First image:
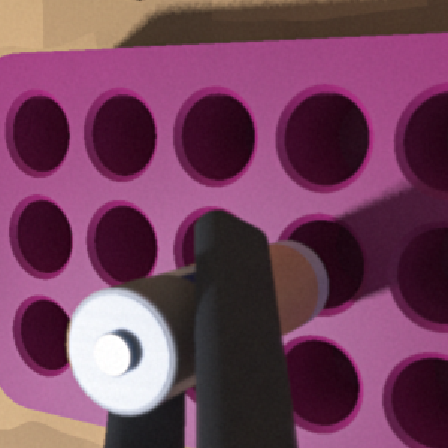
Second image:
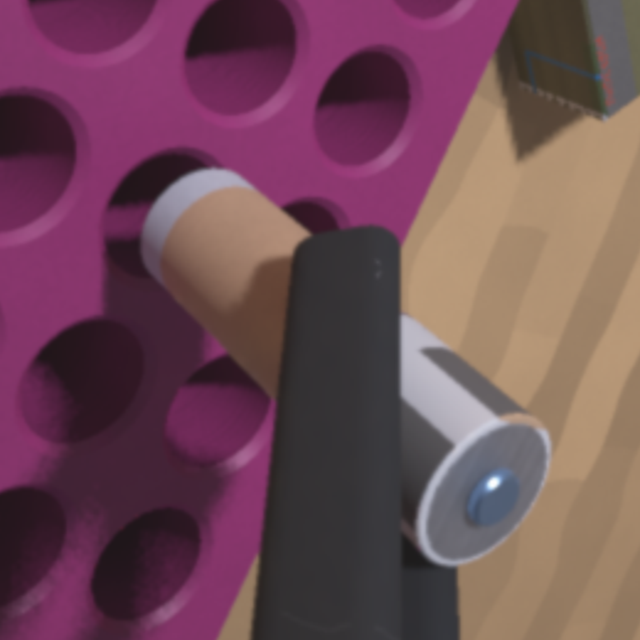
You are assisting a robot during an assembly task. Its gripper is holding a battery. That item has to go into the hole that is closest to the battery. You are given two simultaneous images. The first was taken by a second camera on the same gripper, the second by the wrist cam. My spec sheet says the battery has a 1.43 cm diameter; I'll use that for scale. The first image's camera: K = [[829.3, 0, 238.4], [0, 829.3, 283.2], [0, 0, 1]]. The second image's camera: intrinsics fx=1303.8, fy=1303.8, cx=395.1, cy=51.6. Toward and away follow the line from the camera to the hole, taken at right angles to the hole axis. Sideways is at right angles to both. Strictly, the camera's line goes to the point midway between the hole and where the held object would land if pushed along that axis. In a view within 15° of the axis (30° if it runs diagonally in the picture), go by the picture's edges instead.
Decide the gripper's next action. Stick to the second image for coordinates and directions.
Swing the battery's tail end 5° up in the image, pivoting on its leading end. Shift the battery 1.3 mm down in the image and 2.5 mm away from the camera. Then push it straight in.
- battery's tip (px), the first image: (287, 283)
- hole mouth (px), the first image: (319, 265)
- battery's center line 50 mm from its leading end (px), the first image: (117, 352)
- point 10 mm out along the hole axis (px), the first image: (293, 273)
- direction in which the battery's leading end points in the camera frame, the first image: [0.42, -0.15, 0.89]
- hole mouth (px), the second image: (168, 219)
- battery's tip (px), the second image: (198, 226)
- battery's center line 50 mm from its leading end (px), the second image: (489, 492)
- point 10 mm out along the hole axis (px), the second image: (213, 251)
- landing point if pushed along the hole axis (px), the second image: (161, 200)
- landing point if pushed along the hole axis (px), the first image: (309, 276)

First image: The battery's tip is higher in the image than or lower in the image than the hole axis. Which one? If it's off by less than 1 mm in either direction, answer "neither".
lower
